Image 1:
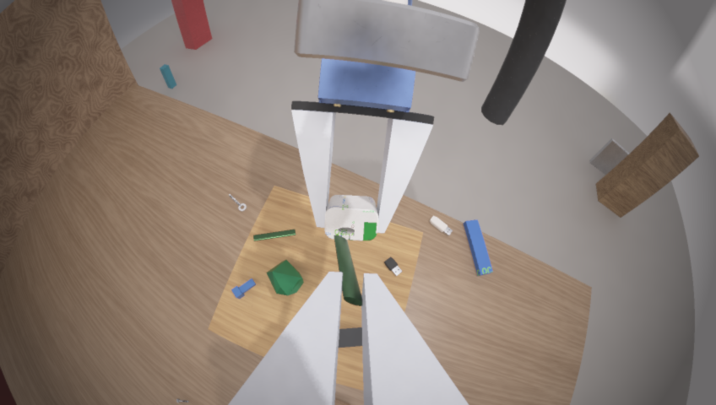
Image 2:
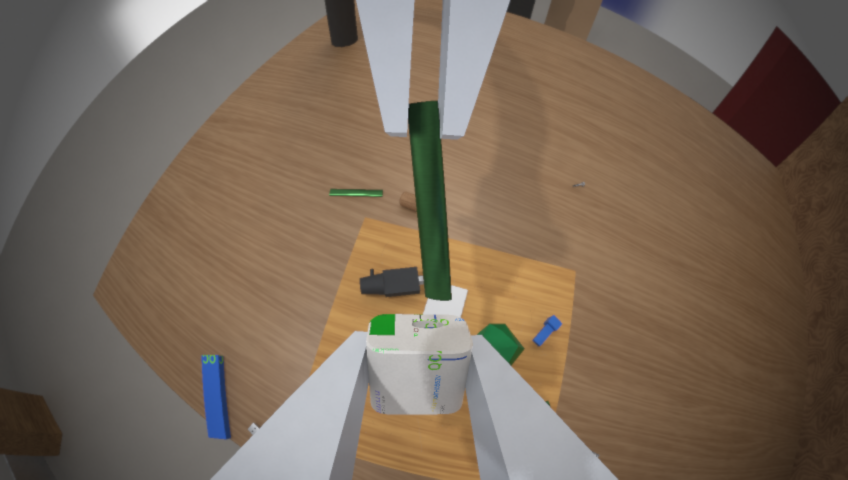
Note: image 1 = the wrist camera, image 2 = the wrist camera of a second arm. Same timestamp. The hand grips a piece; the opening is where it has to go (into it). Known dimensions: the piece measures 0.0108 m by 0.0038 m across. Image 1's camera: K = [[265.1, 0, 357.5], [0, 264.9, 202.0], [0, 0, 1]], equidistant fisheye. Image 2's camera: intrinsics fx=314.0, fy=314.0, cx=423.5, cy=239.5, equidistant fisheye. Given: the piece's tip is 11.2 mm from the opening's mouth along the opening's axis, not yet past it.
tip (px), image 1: (340, 238)
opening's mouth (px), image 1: (346, 230)
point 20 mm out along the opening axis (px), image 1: (345, 242)
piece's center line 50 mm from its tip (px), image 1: (348, 278)
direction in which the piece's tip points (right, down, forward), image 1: [-0.14, -0.30, 0.94]
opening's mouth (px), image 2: (427, 324)
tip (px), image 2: (438, 297)
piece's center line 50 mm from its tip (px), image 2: (427, 161)
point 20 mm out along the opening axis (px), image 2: (430, 278)
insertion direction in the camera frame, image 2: [-0.05, 0.94, 0.33]
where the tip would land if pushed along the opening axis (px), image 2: (436, 322)
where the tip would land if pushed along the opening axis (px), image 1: (341, 232)
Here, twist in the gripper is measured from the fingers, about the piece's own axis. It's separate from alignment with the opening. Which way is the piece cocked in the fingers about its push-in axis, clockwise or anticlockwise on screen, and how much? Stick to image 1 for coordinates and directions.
clockwise, 27°
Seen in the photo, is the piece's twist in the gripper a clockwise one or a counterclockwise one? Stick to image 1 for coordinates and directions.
It's a clockwise twist.
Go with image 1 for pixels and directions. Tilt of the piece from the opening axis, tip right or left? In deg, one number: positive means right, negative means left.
-8
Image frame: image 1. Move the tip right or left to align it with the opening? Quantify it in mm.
right, 3.4 mm
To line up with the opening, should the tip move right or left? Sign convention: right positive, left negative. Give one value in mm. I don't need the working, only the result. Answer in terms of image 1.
3.4
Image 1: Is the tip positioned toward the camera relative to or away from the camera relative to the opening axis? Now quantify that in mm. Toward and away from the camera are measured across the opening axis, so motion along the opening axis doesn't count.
away, 1.6 mm
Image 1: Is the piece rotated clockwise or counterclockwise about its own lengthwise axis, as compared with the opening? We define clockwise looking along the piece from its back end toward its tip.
clockwise
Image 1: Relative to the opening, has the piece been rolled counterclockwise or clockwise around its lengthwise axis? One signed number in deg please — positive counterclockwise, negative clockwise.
-27
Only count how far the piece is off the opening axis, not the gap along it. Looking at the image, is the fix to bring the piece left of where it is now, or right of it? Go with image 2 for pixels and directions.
The fix is to bring it left.
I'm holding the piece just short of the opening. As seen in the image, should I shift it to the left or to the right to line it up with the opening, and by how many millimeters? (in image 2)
To the left, 3.3 mm
